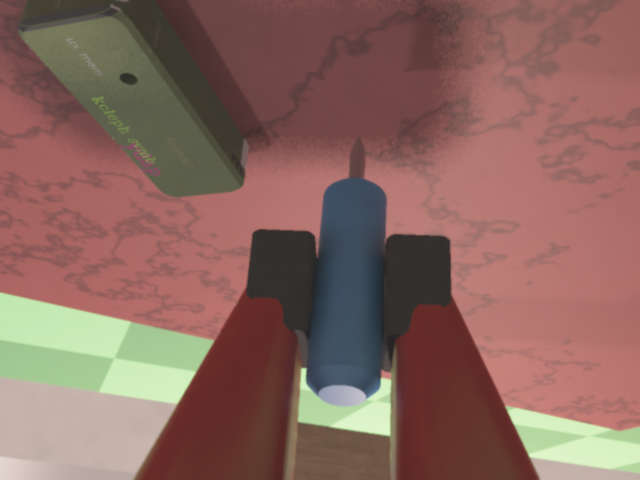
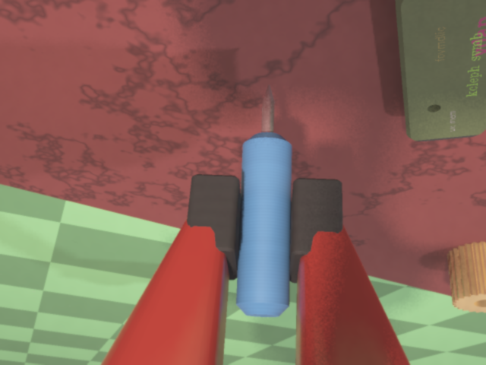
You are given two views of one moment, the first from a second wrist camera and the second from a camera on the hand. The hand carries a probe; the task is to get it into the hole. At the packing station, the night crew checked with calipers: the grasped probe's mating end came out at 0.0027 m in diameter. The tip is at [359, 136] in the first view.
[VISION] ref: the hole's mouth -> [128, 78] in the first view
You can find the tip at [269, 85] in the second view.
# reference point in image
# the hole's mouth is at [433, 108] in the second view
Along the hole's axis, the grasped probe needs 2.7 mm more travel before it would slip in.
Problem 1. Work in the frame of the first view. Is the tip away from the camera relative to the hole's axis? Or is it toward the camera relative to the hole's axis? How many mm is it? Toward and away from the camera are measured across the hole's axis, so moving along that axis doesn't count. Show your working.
The first view: tip at [359, 136], hole at [128, 78]
The second view: tip at [269, 85], hole at [433, 108]
Let g be the gap along the axis, d the offset away from the first view's camera, and s the offset to the right in the first view
s ≈ 40.6 mm
In the first view it looks -0.4 mm out along the axis: 0.8 g + 0.59 d - 0.11 s = -0.4
In the second view it looks -10.1 mm out along the axis: 0.83 g - 0.49 d - 0.27 s = -10.1
Solving: g = 2.8 mm, d = 3.0 mm
=> 3.0 mm away

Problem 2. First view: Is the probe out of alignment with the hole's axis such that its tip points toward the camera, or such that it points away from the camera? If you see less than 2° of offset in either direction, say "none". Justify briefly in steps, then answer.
If it were straight, the probe would be seen about 55° from end-on
It's seen about 45° from end-on
Its rear end leans 55 - 45 = 10° toward the camera, so its tip points away from the camera
=> Away

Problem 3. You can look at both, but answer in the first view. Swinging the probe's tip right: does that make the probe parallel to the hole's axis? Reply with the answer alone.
No

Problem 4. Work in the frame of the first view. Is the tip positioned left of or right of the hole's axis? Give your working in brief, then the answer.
Tip at [359, 136], hole at [128, 78]
Gap along the axis ≈ 2.7 mm
Pushed straight in, it lands at [359, 124]
Its miss has a component of 234.6 px right
Scale that way ≈ 5.78 px/mm
Offset = 234.6 / 5.78 = 40.6 mm
=> Right

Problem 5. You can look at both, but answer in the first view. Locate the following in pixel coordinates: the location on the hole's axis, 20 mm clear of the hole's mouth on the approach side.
[106, 179]

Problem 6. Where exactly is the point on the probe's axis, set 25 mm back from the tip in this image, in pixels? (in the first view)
[351, 249]

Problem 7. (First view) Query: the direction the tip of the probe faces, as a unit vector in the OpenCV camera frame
[0.08, -0.79, 0.60]

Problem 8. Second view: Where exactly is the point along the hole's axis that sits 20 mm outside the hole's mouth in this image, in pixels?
[442, 183]

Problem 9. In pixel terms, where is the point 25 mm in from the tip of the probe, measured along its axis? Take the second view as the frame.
[265, 193]

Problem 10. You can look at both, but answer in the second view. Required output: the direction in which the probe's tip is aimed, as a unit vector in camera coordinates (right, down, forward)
[0.04, -0.95, 0.30]

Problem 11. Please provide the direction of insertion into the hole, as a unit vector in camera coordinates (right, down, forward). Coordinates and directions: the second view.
[0.06, -0.89, 0.46]

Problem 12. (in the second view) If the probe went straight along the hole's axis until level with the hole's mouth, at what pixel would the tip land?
[269, 75]
